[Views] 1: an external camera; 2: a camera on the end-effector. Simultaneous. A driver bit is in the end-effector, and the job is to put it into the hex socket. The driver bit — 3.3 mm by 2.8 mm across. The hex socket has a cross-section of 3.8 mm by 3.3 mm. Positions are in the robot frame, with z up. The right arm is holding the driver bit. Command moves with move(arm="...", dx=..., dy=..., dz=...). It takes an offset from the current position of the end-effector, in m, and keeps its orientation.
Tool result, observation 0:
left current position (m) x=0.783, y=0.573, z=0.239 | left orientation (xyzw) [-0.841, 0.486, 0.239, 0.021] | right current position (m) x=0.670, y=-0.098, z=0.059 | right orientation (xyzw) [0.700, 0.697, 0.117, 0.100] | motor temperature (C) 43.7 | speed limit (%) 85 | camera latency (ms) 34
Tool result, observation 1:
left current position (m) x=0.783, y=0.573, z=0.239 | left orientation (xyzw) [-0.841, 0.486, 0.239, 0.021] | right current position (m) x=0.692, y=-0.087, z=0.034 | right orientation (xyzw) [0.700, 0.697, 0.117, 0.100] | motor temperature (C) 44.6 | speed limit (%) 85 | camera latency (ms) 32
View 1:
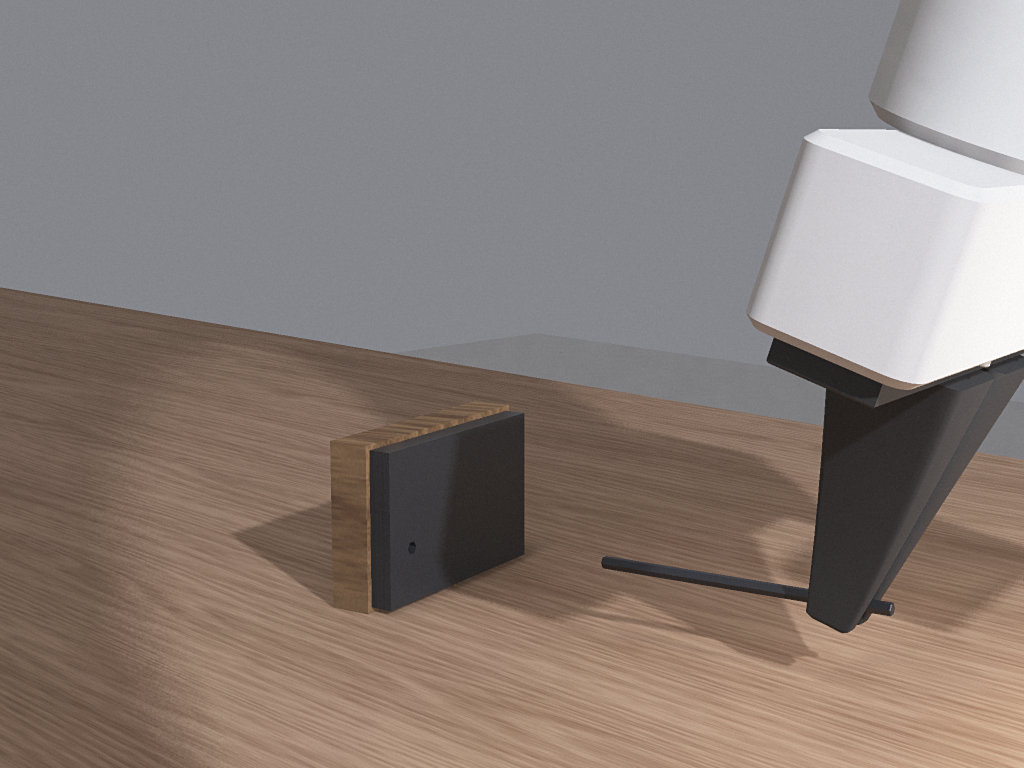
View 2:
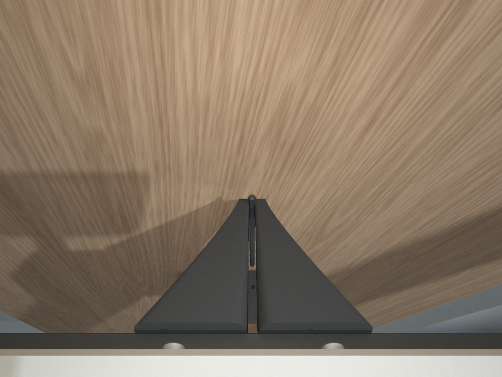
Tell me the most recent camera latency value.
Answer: 32 ms
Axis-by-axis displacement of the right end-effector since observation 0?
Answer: x=0.022, y=0.011, z=-0.025
